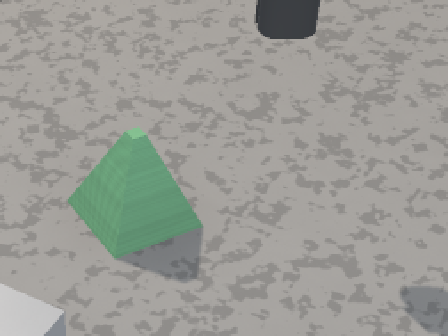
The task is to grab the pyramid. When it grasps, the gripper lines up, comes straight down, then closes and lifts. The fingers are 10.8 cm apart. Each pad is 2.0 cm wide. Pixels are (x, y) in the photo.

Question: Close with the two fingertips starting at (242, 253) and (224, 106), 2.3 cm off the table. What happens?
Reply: The fingers miss it, and close on air.
